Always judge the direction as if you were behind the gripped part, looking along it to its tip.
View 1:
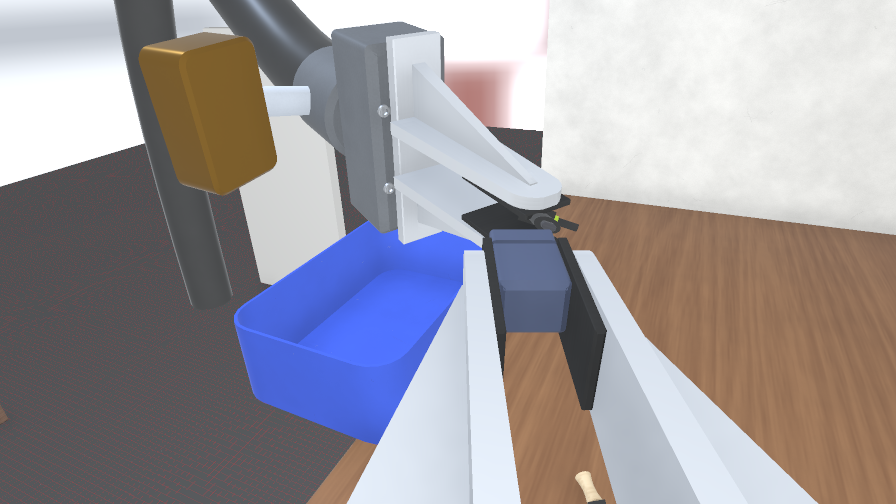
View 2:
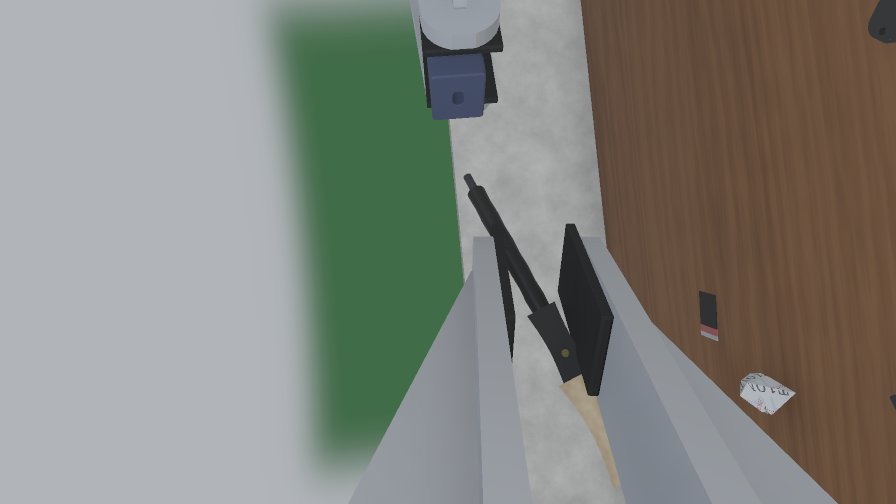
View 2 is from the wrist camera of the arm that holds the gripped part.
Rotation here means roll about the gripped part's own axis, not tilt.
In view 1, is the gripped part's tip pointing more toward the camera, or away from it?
toward
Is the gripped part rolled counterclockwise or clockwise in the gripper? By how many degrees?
counterclockwise, 16°
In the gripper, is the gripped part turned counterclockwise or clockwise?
counterclockwise
